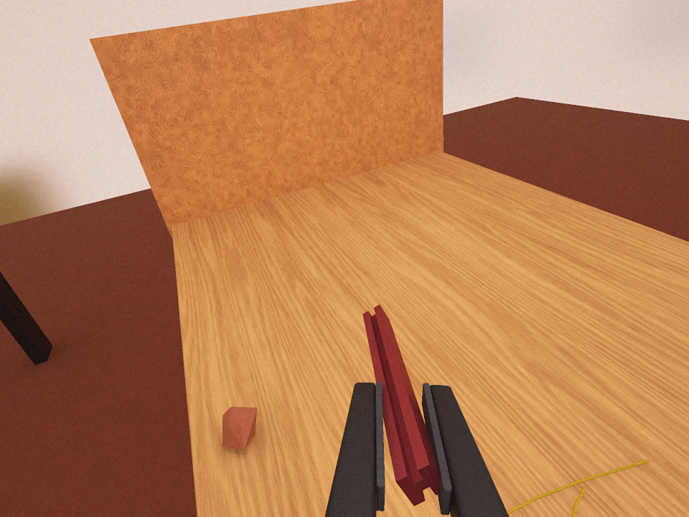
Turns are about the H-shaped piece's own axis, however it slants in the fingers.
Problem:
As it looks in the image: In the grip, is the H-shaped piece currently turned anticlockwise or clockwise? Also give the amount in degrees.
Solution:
31° anticlockwise
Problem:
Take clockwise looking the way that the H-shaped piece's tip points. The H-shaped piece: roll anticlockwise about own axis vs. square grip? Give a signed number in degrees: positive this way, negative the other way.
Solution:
31
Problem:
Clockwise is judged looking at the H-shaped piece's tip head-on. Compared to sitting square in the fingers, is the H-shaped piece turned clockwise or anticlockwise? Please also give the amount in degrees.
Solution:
31° clockwise
